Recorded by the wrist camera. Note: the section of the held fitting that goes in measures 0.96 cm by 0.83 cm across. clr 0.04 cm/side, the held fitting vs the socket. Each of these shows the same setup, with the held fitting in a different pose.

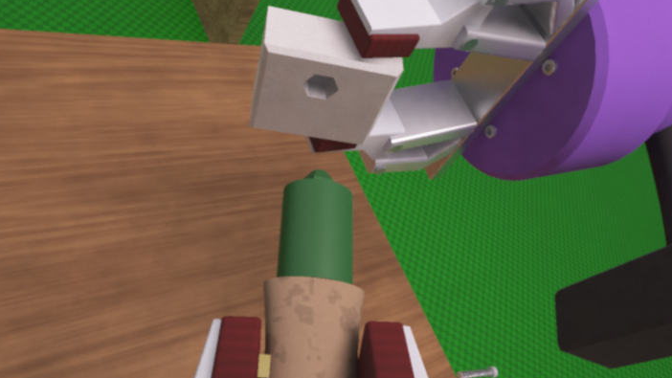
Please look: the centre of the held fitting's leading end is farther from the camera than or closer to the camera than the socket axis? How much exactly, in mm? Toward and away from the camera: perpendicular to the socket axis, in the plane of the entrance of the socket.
0.0 mm
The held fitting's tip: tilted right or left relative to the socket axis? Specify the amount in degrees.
Right, 0.9°
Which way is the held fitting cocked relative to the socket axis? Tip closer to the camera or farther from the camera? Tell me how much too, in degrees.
Closer, 1.5°
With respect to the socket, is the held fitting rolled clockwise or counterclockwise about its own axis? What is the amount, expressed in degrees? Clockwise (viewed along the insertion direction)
Clockwise, 4.1°
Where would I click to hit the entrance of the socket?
(320, 87)
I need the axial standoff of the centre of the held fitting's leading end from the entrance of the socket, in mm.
29.2 mm

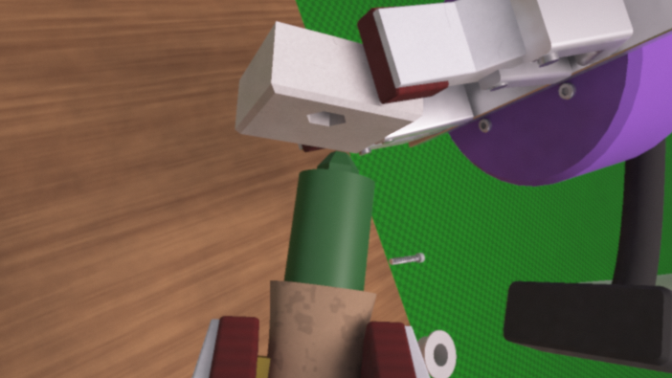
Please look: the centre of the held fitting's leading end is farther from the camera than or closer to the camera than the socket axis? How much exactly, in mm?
Closer, 7.2 mm
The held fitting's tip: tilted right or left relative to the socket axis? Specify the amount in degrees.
Right, 4.4°
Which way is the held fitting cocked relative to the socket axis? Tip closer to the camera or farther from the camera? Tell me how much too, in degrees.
Farther, 1.4°
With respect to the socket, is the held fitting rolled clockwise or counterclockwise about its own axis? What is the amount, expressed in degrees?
Counterclockwise, 17.1°
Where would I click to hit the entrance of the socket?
(326, 119)
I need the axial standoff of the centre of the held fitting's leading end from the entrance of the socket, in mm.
10.8 mm

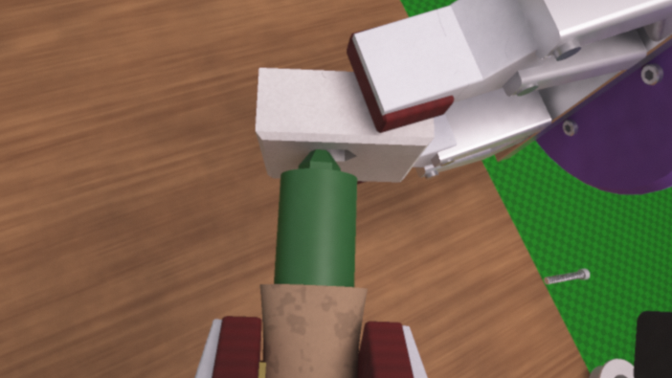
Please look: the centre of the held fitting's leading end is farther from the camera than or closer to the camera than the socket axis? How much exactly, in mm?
Closer, 3.4 mm
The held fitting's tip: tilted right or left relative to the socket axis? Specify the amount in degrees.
Right, 1.0°
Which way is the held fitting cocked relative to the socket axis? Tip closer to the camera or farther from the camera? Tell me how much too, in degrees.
Closer, 0.4°
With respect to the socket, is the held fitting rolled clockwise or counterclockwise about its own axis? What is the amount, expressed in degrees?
Clockwise, 3.5°
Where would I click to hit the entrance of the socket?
(334, 155)
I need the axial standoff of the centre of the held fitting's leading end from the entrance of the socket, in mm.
0.4 mm

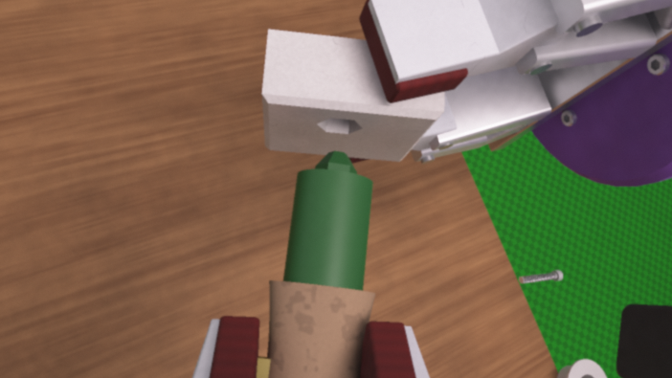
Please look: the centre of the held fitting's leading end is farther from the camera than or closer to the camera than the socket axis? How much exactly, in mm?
Farther, 1.7 mm
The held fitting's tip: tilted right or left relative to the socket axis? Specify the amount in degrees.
Right, 3.0°
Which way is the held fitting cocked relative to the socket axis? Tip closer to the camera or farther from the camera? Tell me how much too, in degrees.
Farther, 0.4°
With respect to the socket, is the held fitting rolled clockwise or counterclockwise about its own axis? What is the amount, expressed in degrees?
Clockwise, 2.5°
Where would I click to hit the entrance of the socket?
(339, 126)
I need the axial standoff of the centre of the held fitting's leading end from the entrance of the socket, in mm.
6.0 mm

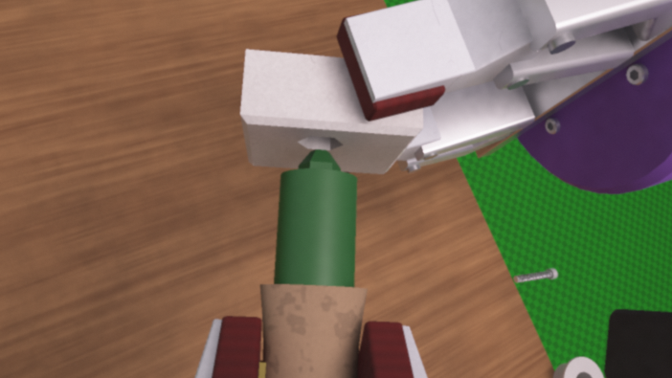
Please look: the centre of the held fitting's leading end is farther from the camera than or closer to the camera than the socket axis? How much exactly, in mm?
0.0 mm
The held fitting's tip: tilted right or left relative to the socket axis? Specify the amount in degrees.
0.0°
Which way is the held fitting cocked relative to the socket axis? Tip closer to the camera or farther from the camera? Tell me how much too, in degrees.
0.0°
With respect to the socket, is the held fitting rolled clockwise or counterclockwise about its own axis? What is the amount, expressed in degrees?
0.0°
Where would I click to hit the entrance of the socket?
(320, 143)
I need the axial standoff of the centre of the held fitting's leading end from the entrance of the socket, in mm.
2.0 mm

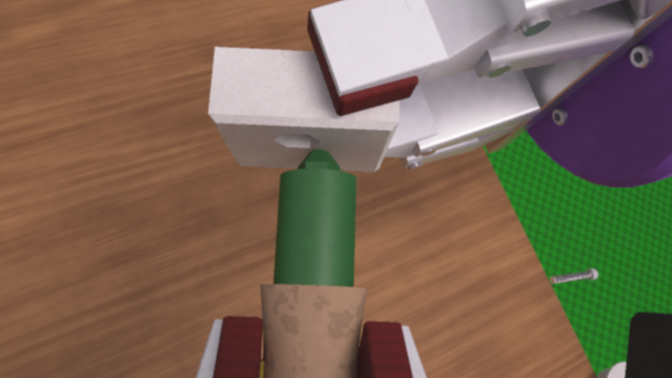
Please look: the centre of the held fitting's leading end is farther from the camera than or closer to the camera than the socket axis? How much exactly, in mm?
Farther, 3.1 mm
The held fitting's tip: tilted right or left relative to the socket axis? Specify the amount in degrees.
0.0°
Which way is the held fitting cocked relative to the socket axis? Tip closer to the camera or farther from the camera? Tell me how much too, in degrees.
0.0°
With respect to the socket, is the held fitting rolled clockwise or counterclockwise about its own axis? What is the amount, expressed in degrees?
Counterclockwise, 7.0°
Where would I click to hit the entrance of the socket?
(297, 141)
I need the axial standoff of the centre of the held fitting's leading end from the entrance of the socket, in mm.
1.2 mm

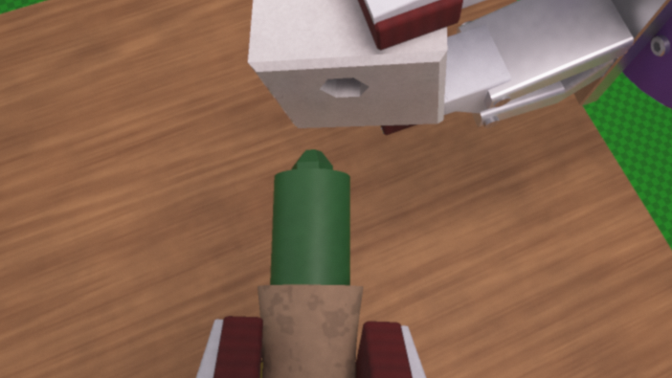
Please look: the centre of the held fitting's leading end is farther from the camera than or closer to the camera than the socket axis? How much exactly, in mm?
Farther, 11.5 mm
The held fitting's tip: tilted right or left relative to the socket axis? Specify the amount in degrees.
Left, 1.6°
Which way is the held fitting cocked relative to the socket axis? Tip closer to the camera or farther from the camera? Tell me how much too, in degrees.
Farther, 0.5°
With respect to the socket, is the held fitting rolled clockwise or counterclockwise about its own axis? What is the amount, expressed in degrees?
Clockwise, 0.5°
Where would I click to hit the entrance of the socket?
(344, 88)
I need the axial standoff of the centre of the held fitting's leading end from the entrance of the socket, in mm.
10.7 mm

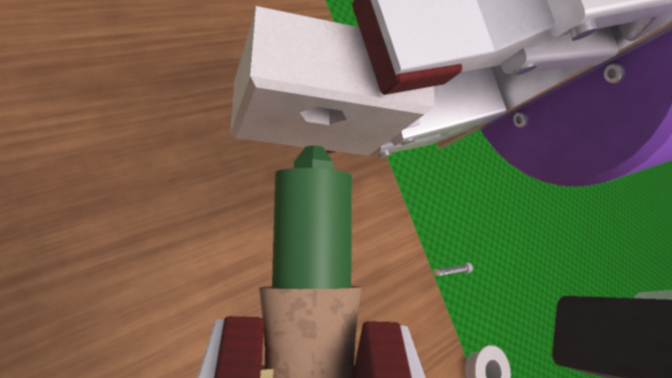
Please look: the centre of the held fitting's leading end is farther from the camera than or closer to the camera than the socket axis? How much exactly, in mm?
Farther, 3.0 mm
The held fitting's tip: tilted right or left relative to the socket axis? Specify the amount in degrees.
Left, 1.7°
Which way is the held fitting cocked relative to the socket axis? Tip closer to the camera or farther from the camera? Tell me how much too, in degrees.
Closer, 5.2°
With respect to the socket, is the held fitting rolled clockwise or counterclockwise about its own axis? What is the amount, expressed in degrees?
Clockwise, 10.4°
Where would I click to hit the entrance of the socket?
(323, 116)
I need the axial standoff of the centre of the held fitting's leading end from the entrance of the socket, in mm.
6.2 mm
